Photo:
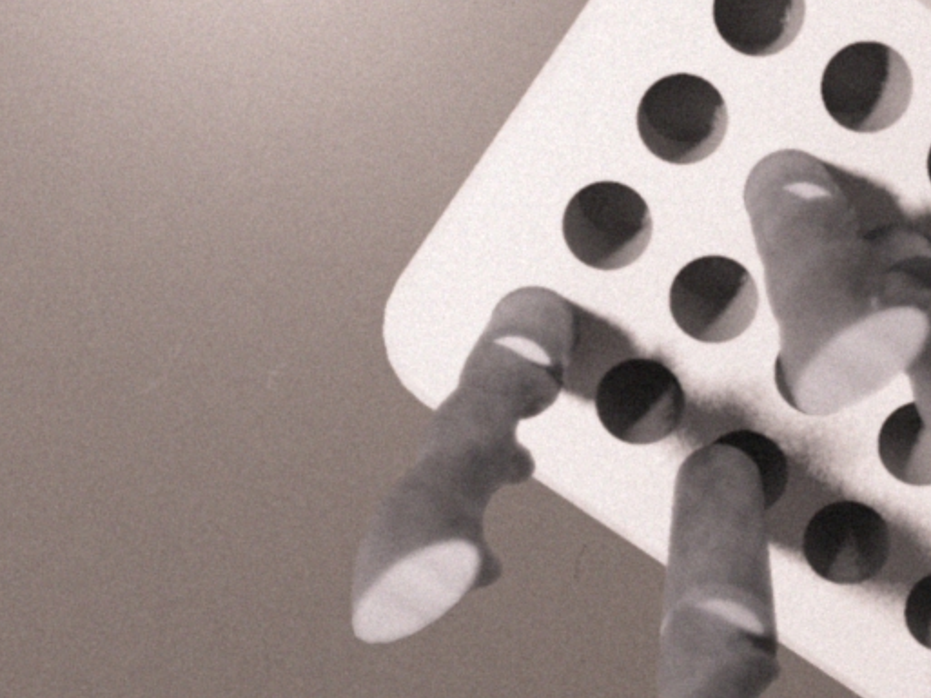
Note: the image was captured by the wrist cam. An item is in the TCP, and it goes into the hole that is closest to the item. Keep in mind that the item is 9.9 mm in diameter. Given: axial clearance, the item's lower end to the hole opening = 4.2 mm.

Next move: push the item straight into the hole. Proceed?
Not yet. Move the item 3.1 mm to the right. Then slide it straight in.
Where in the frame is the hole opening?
(744, 473)
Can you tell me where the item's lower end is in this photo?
(718, 485)
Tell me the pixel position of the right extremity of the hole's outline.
(788, 469)
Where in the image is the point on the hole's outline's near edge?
(741, 430)
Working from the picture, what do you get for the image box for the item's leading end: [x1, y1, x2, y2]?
[682, 450, 753, 519]
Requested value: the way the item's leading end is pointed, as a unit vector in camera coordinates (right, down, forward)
[0.02, -0.15, 0.99]
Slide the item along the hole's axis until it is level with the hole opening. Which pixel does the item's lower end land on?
(717, 474)
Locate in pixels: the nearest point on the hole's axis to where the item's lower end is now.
(745, 483)
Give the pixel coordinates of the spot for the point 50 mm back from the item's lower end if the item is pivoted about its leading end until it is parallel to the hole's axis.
(726, 665)
